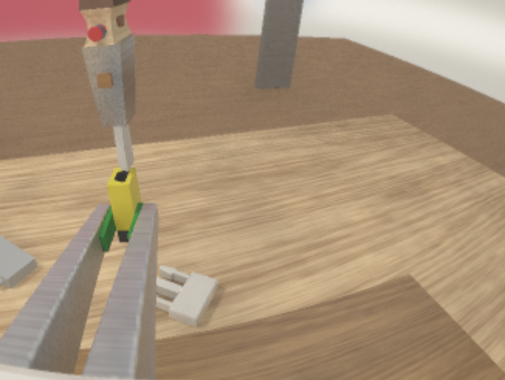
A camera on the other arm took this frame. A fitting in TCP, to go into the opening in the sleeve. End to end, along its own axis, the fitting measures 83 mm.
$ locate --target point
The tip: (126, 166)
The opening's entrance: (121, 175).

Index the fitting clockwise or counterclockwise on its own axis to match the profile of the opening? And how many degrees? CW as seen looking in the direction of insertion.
Hard to tell from this view: somewhere between 14° clockwise and 19° counterclockwise. I'd look again from closer, or from another side.
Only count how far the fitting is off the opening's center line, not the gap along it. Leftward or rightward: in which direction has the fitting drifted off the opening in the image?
Rightward
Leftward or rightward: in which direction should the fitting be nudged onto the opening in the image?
Leftward
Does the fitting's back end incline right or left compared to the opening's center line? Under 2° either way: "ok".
ok
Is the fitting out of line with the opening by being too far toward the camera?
No
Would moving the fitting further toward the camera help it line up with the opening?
Yes
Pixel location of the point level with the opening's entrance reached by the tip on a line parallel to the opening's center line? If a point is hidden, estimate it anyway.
(127, 169)
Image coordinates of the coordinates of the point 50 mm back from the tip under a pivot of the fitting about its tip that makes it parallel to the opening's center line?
(107, 18)
